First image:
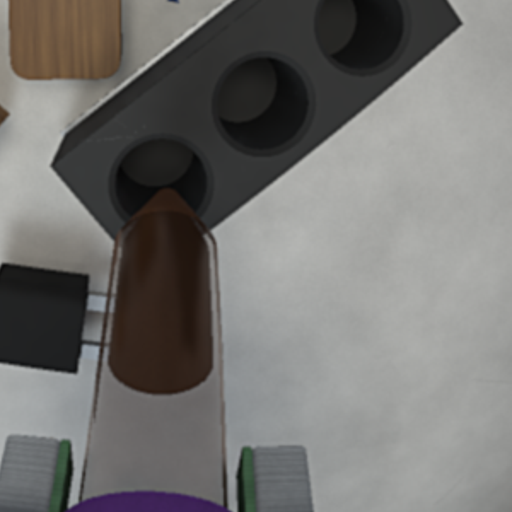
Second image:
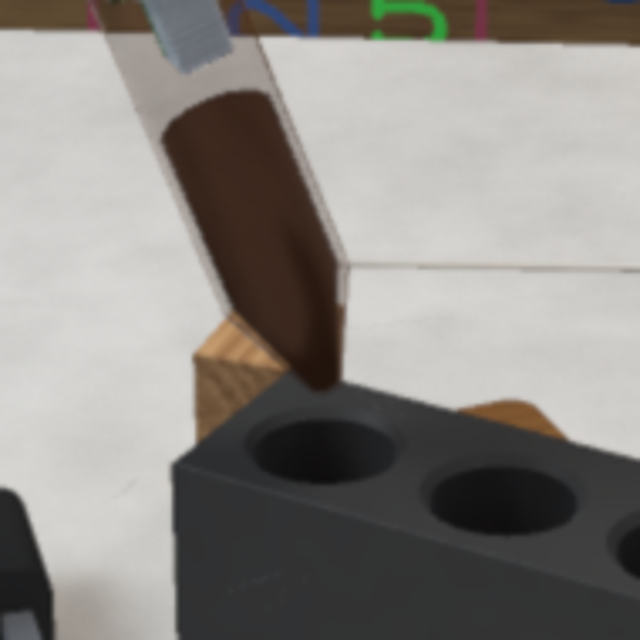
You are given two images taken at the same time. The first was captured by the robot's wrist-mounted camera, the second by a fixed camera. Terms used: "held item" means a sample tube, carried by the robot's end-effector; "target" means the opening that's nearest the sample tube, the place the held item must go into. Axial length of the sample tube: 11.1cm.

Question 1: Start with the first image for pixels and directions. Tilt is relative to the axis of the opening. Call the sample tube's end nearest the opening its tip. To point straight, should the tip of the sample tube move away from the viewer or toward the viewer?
away
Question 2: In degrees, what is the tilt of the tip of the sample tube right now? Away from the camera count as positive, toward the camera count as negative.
-18°
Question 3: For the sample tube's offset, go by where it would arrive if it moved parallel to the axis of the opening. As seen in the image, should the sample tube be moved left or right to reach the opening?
Left
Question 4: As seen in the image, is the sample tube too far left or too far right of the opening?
Too far right
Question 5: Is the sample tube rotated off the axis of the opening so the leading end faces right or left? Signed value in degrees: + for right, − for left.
7
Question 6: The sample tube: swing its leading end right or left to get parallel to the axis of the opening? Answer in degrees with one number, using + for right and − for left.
-7
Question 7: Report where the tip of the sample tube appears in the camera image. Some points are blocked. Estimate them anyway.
[167, 198]
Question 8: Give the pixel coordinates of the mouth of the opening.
[161, 185]
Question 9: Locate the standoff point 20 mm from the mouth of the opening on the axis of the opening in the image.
[164, 205]
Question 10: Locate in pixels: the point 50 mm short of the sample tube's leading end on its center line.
[162, 325]
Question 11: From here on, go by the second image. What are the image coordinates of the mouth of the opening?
[325, 444]
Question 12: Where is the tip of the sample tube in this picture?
[326, 385]
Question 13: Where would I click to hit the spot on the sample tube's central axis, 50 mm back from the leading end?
[237, 171]
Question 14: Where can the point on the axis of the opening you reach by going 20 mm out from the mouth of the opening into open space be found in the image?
[323, 354]
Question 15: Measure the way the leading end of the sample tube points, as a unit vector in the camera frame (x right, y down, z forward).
[0.37, 0.84, 0.39]
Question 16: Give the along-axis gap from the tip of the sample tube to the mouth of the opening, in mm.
13.6 mm
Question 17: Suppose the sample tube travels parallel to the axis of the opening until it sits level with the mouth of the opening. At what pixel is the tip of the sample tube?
[327, 446]
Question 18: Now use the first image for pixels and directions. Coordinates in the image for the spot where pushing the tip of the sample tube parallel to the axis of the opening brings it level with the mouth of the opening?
[164, 185]
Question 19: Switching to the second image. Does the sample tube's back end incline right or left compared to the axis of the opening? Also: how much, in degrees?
left, 19 degrees
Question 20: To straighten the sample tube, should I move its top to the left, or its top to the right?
Top to the right
